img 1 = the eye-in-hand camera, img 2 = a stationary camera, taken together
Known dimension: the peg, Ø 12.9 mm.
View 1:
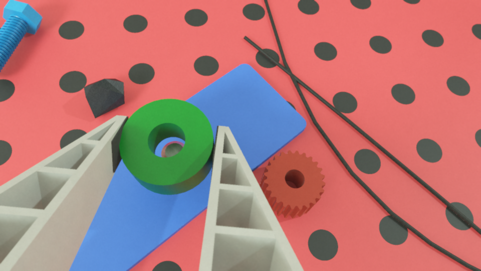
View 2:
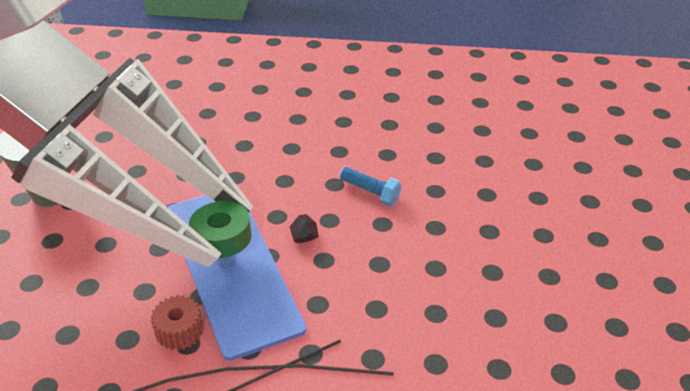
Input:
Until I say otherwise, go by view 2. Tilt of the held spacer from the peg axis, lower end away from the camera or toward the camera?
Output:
toward
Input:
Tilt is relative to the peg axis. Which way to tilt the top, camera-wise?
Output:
Toward the camera.
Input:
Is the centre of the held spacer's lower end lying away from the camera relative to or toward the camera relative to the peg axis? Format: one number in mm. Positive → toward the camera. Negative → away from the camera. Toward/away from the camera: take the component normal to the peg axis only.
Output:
-2
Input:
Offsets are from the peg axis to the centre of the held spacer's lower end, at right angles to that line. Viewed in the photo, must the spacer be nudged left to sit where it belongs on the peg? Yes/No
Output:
No
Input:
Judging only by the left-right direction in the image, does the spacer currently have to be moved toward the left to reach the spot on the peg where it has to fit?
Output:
No
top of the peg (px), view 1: (174, 151)
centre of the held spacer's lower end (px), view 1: (172, 152)
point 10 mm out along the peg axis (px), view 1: (173, 142)
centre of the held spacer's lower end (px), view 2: (222, 238)
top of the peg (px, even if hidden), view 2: (224, 241)
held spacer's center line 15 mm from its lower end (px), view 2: (219, 221)
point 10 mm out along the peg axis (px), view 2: (222, 231)
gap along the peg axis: 2 mm
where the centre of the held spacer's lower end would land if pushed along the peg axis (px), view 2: (222, 240)
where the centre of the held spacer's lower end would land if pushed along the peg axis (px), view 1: (172, 154)
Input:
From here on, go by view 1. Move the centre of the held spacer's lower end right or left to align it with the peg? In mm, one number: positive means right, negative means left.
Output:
1
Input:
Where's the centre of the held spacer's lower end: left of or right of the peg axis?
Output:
left
